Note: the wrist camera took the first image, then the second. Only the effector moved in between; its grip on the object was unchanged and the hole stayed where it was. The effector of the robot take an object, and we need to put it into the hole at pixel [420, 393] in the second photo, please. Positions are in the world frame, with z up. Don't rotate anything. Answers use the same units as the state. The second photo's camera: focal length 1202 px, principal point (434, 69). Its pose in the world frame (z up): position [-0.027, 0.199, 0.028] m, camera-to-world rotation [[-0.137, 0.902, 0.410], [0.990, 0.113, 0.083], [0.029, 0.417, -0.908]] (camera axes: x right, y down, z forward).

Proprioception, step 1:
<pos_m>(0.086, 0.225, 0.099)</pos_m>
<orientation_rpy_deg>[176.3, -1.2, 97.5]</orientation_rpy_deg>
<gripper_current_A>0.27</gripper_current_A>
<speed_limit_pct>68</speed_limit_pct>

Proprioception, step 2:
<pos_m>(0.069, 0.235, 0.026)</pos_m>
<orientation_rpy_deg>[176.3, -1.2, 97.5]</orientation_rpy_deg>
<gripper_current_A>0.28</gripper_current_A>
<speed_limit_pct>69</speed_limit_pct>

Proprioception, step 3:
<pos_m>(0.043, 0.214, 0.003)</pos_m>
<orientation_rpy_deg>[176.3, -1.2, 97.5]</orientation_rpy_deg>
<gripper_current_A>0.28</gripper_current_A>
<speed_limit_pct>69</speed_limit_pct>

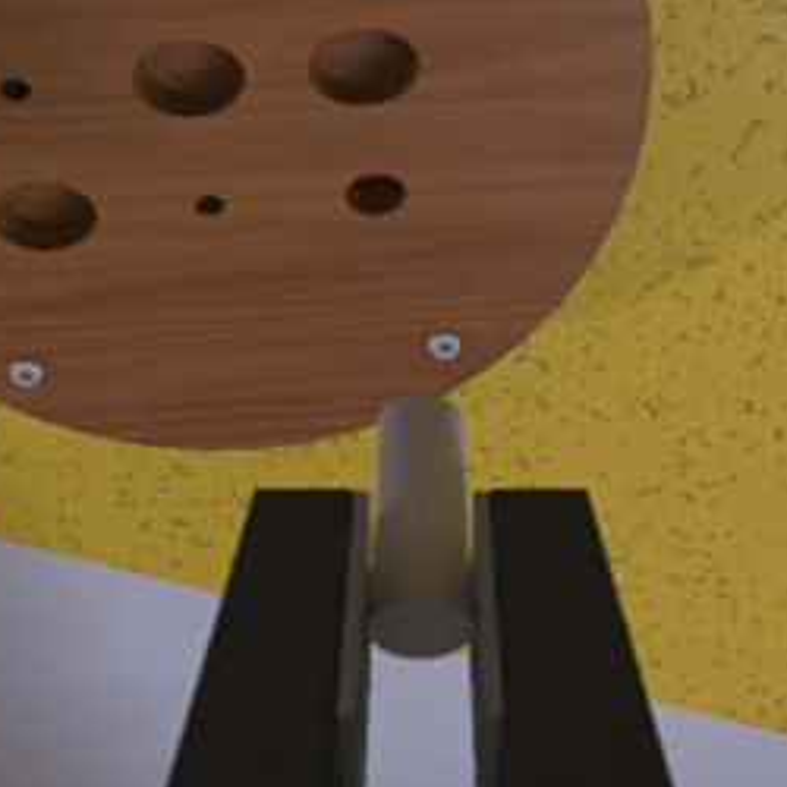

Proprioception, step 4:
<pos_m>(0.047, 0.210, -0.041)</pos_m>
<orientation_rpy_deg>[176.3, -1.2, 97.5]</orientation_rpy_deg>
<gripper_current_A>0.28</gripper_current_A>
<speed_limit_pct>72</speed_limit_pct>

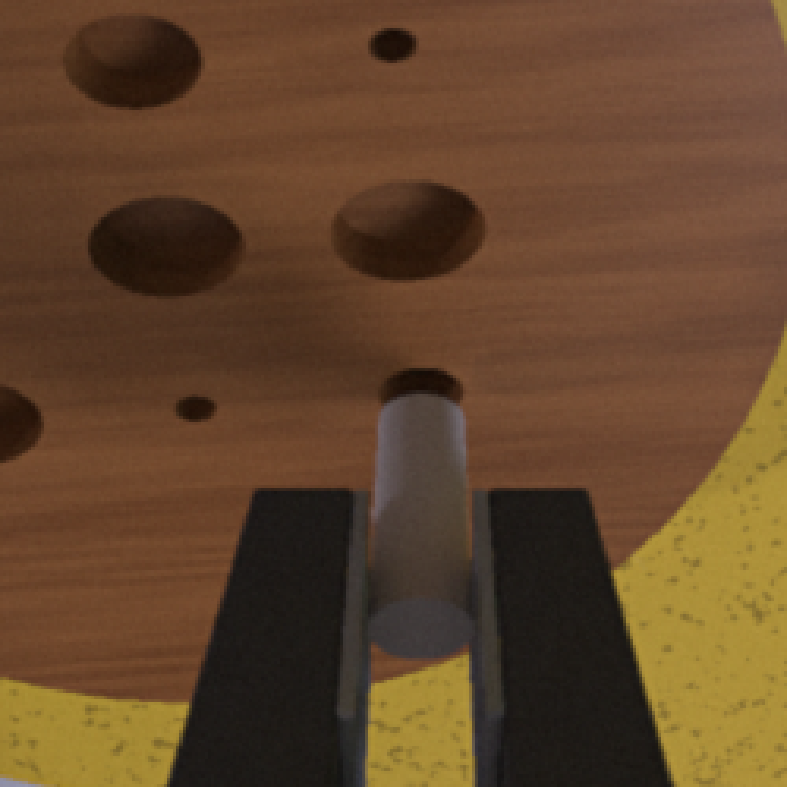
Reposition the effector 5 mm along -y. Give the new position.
(0.047, 0.205, -0.041)

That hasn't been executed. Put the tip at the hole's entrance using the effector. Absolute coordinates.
(0.048, 0.210, -0.046)

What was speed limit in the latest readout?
72%

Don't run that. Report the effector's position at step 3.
(0.043, 0.214, 0.003)
